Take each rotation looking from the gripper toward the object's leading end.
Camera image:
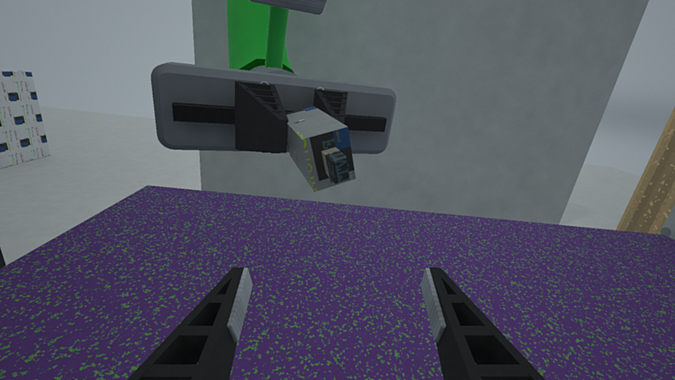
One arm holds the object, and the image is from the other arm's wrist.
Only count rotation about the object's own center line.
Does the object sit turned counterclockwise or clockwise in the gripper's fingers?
clockwise

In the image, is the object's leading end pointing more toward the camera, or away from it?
toward

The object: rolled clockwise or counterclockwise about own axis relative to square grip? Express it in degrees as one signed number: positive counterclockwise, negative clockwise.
-17.7
